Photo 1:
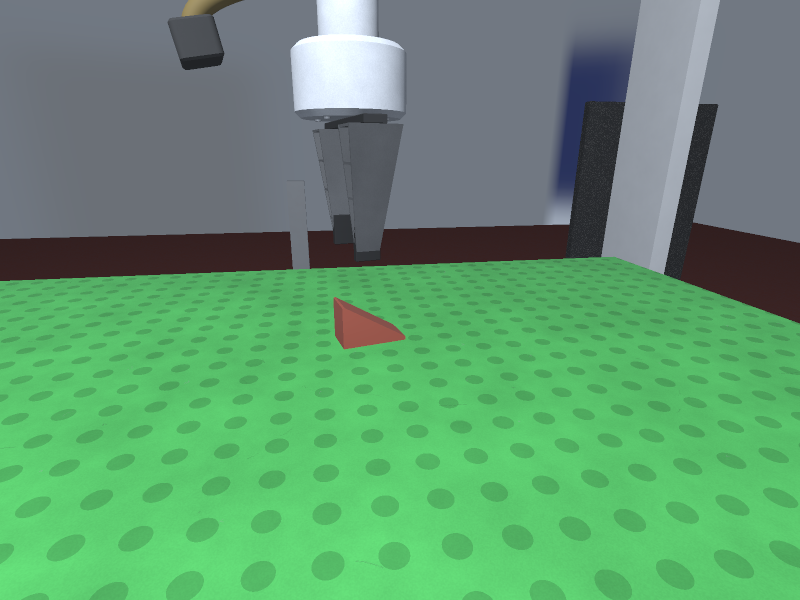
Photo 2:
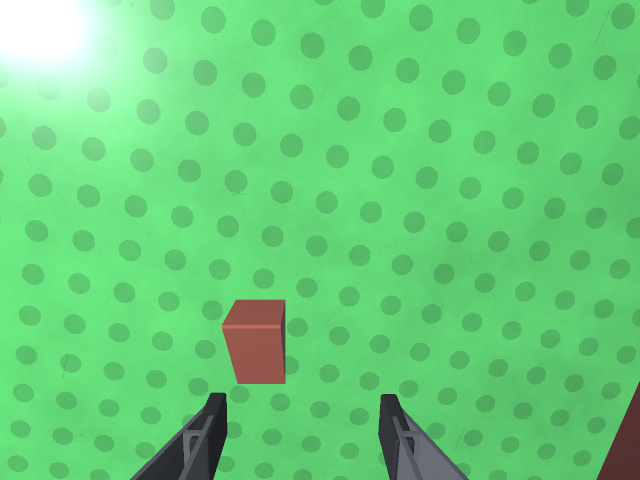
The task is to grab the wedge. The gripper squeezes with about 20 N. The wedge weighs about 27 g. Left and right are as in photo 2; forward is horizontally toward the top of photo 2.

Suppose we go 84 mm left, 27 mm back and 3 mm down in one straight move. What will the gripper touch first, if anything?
Nothing
